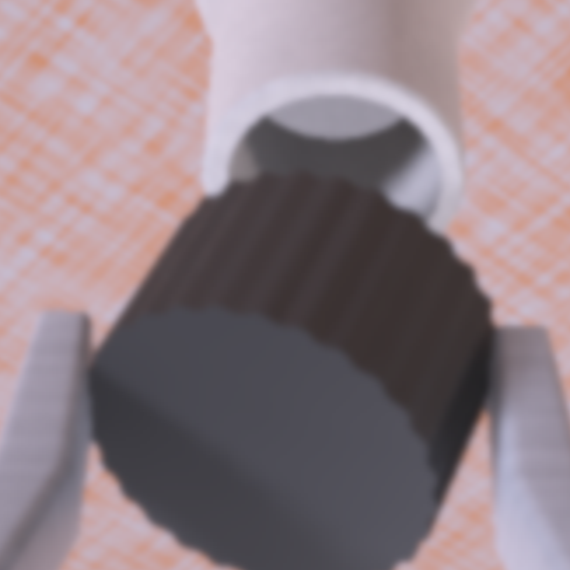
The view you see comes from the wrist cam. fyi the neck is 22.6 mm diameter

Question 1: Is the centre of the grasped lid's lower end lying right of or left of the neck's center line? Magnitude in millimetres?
0 mm
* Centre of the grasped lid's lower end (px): [332, 317]
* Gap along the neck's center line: 12 mm
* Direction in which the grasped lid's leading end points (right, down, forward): [0.33, -0.67, 0.67]
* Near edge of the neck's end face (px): [335, 78]
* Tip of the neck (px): [334, 182]
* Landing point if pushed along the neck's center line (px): [333, 224]
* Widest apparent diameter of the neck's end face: 253 px
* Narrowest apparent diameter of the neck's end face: 199 px
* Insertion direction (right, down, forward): [0.00, -0.73, 0.68]
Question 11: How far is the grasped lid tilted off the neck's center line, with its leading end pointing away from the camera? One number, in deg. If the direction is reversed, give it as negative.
2
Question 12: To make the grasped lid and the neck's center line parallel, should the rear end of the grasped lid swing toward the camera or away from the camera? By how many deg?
Away, 2 degrees
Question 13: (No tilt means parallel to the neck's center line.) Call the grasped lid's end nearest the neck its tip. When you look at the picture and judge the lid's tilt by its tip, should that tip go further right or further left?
The tip should go further left.
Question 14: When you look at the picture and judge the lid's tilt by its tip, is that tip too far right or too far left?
The tip is too far right.
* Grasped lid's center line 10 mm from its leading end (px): [289, 395]
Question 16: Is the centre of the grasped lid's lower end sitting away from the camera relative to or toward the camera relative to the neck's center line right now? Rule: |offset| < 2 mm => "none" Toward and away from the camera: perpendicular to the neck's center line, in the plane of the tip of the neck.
Away
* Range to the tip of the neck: 16.5 cm
